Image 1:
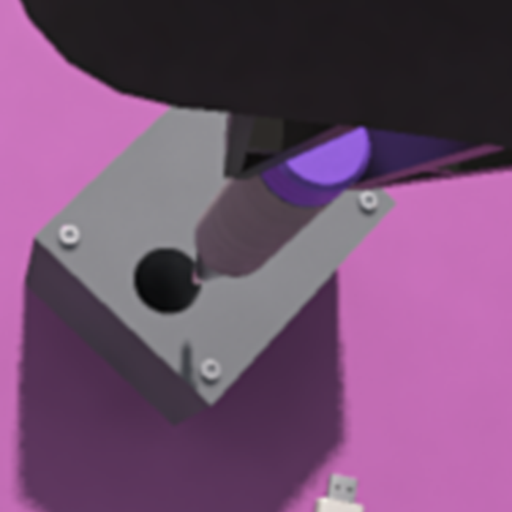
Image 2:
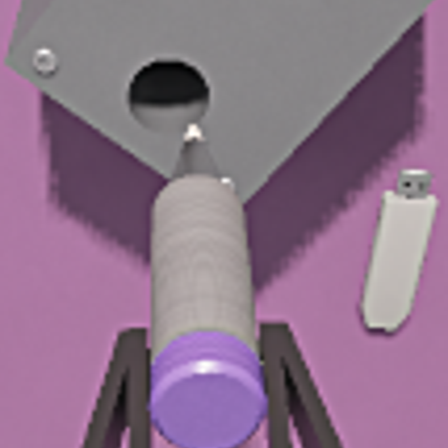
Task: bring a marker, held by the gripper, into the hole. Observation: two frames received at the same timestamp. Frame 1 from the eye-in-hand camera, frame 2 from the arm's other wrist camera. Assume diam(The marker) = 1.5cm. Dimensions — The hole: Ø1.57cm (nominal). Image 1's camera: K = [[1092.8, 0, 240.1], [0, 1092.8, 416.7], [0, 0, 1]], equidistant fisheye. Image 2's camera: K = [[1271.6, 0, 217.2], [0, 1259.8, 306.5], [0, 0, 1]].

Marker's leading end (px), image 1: (196, 280)
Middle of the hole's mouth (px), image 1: (167, 280)
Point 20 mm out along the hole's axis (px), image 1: (184, 258)
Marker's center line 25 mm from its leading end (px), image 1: (222, 250)
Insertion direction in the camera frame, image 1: [-0.24, 0.11, 0.96]
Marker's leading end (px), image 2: (193, 128)
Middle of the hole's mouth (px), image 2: (168, 97)
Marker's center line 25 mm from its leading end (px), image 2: (196, 190)
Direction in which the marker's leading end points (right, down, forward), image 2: [-0.04, -0.54, 0.84]
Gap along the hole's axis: 10.1 mm
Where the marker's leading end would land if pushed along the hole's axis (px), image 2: (192, 106)
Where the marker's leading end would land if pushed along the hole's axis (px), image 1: (186, 290)

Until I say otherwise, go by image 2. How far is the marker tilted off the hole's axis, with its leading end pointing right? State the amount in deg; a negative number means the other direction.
0.0

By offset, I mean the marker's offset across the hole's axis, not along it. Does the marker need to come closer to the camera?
Yes.

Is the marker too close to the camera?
No.

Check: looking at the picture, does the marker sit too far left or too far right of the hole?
Too far right

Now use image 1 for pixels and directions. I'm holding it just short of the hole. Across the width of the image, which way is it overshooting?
To the right.
